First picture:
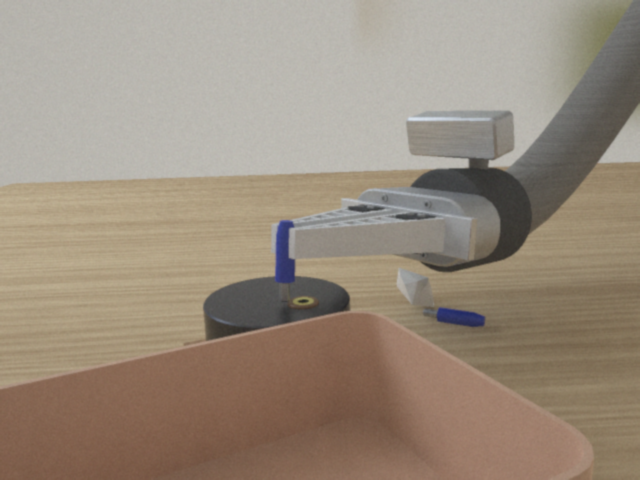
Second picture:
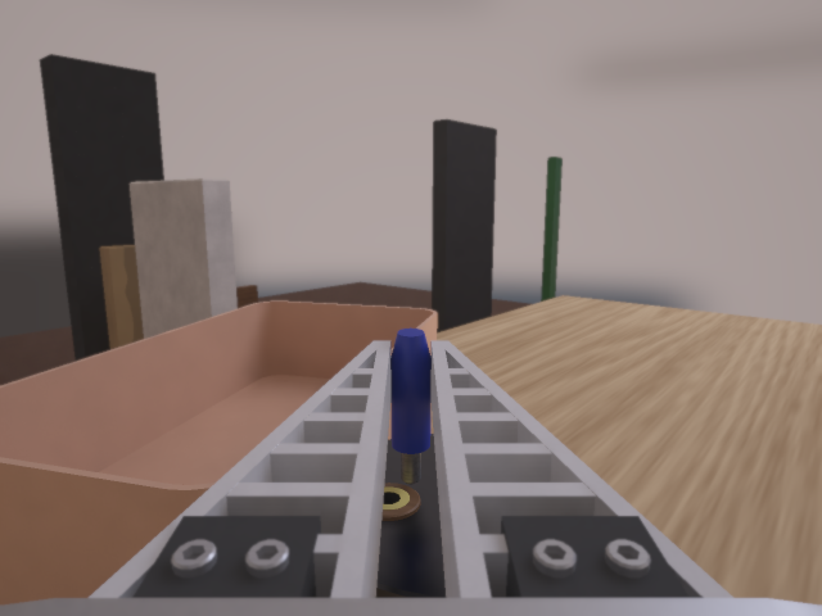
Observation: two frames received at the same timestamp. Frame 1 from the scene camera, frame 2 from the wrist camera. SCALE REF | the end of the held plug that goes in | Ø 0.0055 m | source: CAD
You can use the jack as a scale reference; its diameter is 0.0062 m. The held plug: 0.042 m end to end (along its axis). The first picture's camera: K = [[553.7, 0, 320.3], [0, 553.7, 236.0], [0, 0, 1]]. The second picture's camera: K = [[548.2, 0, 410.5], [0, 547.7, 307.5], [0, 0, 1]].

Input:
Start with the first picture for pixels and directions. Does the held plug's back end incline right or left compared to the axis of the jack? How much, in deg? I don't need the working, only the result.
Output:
right, 4°

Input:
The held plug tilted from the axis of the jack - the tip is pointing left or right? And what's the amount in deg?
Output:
left, 4°

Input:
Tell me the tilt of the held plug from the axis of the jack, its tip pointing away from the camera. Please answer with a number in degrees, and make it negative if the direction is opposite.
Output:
-3

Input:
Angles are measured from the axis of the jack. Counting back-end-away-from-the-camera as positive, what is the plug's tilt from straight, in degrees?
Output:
3 degrees

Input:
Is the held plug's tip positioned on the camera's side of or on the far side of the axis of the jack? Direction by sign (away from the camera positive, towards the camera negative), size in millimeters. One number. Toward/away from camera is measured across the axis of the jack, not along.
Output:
0

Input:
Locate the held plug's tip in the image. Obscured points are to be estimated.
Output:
[284, 301]

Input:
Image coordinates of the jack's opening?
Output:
[303, 301]

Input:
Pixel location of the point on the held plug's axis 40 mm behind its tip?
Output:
[286, 225]

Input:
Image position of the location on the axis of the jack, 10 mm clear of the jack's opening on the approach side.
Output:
[302, 283]

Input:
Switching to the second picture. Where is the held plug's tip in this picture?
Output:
[410, 480]

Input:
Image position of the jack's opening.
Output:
[388, 498]

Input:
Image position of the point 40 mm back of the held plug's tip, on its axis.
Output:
[410, 340]

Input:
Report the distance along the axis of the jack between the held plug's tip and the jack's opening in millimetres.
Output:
1 mm

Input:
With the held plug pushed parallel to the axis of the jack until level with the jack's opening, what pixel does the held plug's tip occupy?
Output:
[410, 482]

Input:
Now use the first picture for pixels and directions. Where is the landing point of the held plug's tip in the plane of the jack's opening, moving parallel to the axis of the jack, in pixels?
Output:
[284, 302]

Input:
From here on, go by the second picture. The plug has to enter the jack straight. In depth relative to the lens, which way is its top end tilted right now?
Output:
Toward the lens

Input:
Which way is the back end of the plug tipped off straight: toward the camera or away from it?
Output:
The back end is tipped toward the camera.

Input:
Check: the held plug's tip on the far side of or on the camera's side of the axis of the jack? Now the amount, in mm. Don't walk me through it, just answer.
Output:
far side, 8 mm

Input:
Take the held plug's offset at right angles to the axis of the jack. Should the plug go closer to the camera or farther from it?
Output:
Closer
